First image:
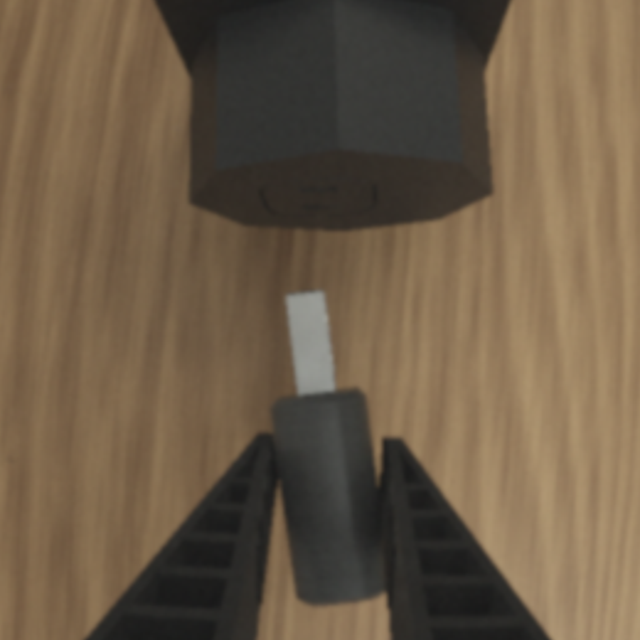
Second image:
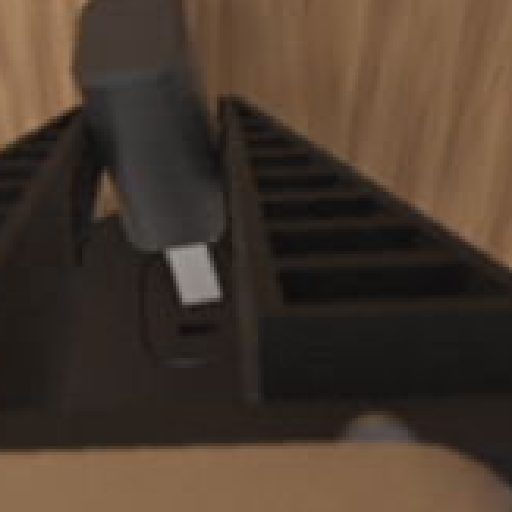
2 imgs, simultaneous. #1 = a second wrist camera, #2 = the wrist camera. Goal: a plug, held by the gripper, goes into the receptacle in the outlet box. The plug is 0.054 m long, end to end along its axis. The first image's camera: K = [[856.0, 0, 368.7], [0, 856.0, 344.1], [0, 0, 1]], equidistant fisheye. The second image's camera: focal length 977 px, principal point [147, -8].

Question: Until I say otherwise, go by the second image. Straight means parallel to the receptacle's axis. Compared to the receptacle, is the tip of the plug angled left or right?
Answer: Right.
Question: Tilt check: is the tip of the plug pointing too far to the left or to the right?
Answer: right
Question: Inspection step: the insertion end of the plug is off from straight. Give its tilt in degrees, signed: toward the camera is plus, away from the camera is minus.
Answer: 5°
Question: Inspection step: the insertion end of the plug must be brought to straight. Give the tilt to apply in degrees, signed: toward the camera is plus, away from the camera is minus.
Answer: -5°
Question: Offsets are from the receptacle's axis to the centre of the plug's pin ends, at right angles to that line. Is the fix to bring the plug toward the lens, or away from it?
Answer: Away from the lens, 7.9 mm.
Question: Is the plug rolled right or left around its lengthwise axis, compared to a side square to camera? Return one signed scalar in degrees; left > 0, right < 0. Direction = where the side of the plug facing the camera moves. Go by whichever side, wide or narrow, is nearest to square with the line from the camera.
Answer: 11
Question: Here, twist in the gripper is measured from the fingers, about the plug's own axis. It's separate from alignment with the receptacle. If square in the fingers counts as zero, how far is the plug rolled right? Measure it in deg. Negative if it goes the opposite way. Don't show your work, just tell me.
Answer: 1
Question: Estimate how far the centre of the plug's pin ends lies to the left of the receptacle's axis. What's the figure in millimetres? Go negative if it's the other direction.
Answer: -1.9
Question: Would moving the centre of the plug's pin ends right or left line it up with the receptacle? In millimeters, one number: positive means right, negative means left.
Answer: -1.9
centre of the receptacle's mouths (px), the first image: [319, 198]
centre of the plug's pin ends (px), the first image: [306, 294]
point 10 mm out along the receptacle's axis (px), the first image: [320, 249]
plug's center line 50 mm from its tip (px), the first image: [341, 568]
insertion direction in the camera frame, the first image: [-0.03, -1.00, 0.09]
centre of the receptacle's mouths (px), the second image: [196, 300]
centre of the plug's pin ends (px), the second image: [200, 269]
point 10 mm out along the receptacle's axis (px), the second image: [190, 268]
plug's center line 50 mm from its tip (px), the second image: [132, 45]
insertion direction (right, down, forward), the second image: [0.14, 0.79, 0.60]
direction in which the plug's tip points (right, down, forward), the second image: [0.23, 0.82, 0.53]
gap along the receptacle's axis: 19.7 mm
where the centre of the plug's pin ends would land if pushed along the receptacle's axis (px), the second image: [212, 333]
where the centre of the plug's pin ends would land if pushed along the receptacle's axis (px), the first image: [303, 188]
